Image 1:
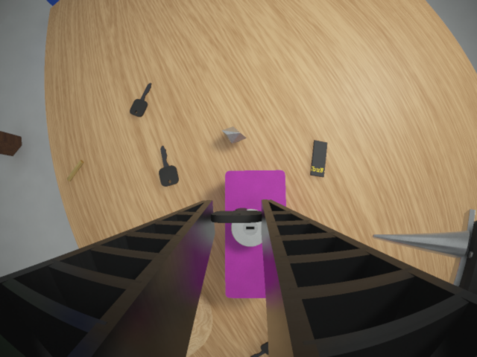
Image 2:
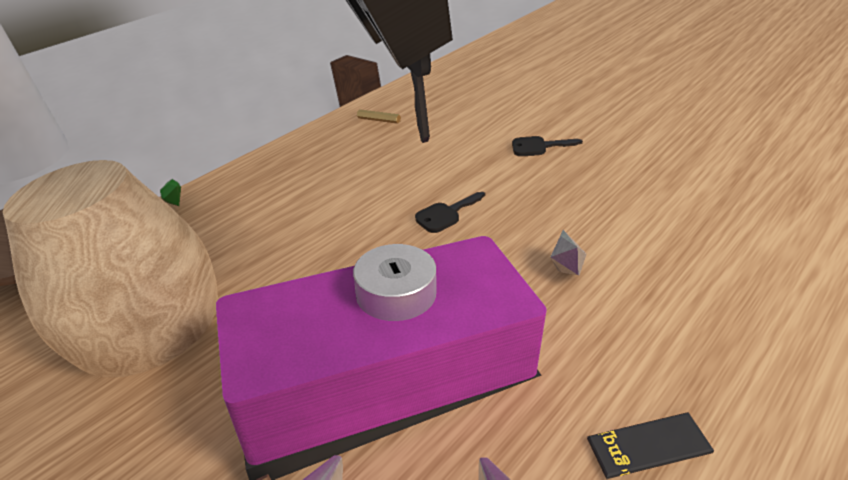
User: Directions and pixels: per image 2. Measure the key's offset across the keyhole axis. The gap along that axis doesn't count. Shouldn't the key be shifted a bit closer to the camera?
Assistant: Yes
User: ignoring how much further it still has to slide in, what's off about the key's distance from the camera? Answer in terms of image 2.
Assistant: it's too far
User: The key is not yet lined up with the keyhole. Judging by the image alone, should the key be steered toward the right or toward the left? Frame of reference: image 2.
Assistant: Toward the left
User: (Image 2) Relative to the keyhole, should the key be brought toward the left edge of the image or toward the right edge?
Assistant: It should be brought toward the left edge.
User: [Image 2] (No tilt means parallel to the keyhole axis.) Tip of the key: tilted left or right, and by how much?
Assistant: Right by 5°
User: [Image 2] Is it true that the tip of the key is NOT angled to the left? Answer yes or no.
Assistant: yes
